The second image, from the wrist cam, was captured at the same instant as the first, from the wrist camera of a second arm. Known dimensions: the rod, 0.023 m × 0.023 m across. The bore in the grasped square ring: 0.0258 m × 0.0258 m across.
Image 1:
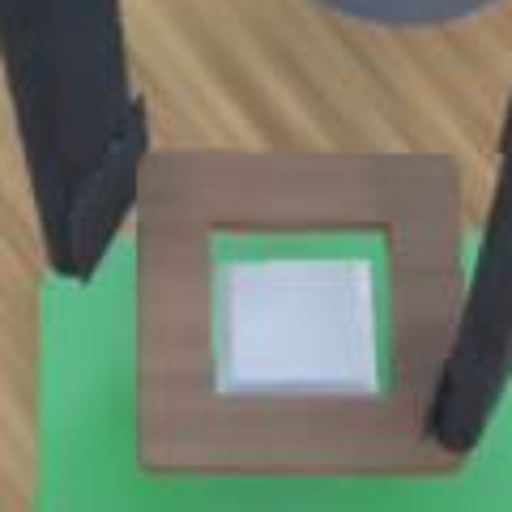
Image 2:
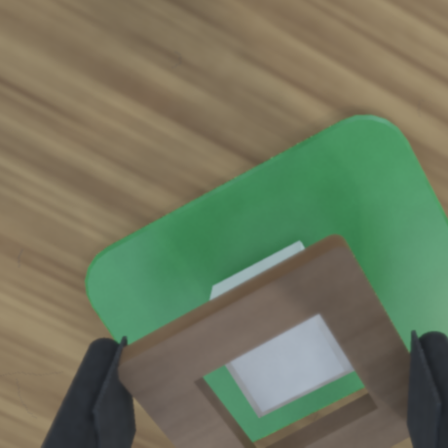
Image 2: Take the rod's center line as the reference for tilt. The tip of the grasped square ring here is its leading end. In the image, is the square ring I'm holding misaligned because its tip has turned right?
No
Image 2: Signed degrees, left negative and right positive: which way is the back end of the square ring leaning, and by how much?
+8°
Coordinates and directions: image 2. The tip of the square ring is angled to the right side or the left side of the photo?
It is angled to the left side.
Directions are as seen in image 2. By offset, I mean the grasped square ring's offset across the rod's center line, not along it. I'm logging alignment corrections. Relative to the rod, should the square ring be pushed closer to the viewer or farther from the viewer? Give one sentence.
It should be pushed closer to the viewer.
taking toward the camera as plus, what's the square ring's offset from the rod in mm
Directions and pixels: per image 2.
-1.8 mm
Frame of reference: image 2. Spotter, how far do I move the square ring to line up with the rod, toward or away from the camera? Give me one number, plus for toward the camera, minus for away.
+1.8 mm
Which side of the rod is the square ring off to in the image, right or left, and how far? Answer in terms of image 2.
Right, 0.9 mm
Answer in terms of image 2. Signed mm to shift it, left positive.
0.9 mm
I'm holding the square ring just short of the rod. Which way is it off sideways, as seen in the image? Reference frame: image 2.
Right.
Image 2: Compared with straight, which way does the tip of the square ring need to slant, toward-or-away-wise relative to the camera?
Away from the camera
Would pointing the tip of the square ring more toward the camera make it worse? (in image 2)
Yes
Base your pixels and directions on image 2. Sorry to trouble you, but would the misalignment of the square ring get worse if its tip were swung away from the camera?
No
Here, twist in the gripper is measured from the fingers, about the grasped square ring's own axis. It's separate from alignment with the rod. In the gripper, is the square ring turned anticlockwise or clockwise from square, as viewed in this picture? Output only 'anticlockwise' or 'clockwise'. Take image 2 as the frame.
anticlockwise
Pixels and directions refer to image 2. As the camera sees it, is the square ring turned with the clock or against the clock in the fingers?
against
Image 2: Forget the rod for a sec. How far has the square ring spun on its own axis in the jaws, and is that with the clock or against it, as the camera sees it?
27 degrees against the clock
